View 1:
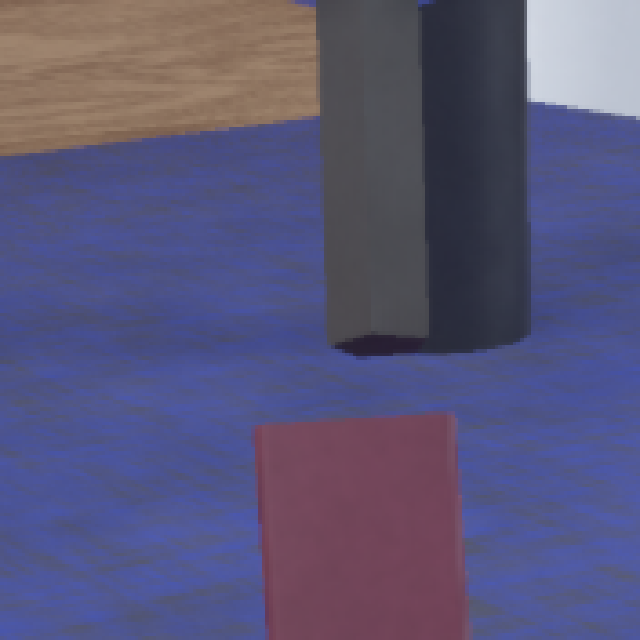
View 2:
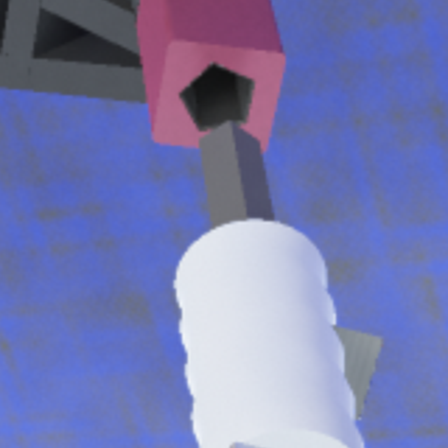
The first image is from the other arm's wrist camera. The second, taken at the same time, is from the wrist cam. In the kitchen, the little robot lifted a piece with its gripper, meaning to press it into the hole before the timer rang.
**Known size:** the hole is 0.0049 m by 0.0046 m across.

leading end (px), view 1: (380, 345)
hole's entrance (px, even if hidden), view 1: (352, 441)
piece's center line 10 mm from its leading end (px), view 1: (373, 98)
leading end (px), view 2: (228, 146)
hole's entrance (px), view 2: (218, 98)
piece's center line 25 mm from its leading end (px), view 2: (268, 381)
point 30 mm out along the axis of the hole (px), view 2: (269, 359)
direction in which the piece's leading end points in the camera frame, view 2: [-0.11, -0.71, 0.70]
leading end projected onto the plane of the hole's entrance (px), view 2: (222, 118)
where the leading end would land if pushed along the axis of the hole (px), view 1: (387, 441)
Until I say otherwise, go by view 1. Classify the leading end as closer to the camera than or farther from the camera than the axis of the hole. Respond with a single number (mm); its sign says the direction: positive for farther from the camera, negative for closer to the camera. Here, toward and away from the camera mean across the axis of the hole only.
0.6
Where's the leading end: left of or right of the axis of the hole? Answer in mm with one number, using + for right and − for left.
1.4
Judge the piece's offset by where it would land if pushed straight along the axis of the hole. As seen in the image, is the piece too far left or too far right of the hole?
Too far right
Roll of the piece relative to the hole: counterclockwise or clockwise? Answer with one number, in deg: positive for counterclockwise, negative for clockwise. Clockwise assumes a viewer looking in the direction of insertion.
-11
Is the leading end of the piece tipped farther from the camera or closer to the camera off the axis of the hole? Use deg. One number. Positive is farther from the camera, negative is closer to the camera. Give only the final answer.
0
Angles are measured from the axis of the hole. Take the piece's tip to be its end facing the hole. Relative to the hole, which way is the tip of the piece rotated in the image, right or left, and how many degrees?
Left, 2 degrees
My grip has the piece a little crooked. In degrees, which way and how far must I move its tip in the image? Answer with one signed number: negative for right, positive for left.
-2°
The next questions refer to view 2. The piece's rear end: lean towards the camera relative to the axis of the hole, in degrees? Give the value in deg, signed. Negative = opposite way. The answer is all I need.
-2
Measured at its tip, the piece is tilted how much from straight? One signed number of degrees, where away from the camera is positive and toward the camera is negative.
-2°
